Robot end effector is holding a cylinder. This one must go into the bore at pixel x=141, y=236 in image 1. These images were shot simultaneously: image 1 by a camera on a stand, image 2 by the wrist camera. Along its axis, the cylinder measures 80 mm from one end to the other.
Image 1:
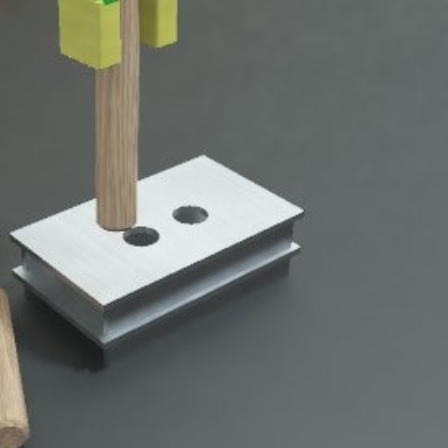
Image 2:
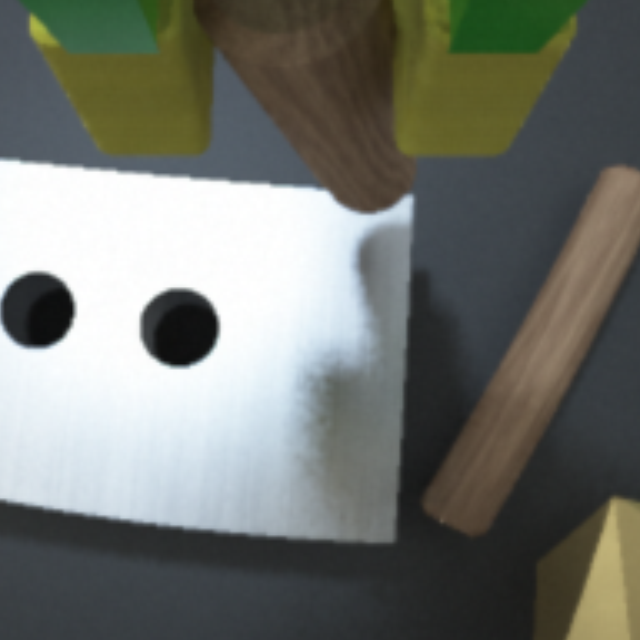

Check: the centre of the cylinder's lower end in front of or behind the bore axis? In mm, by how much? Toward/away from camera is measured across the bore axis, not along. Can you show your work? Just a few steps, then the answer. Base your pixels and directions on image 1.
Tip at (116,226), bore at (141,236)
Gap along the axis ≈ 26.9 mm
Pushed straight in, it lands at (116,290)
Its miss has a component of 53.8 px toward the viewer
Scale that way ≈ 1.52 px/mm
Offset = 53.8 / 1.52 = 35.4 mm
Answer: In front, 35.4 mm
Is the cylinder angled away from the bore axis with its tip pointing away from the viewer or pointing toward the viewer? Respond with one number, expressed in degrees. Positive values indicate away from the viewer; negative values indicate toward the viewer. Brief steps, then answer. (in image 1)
Tip at (116,226)
50 mm back along its center line: (117,82)
If it were straight, that would be at (114,92)
The difference has a component of 12.7 px away from the viewer
At about 1.32 px/mm, that's 12.7 / 1.32 = 9.6 mm
Its tail end leans asin(9.6 / 50) = 11° that way, so its tip points toward the viewer
Answer: -11
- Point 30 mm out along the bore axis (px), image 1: (141,167)
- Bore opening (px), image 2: (179,327)
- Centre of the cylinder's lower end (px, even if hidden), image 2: (369,168)
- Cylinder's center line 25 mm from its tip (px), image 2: (354,133)
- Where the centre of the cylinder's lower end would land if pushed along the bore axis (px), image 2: (359,216)
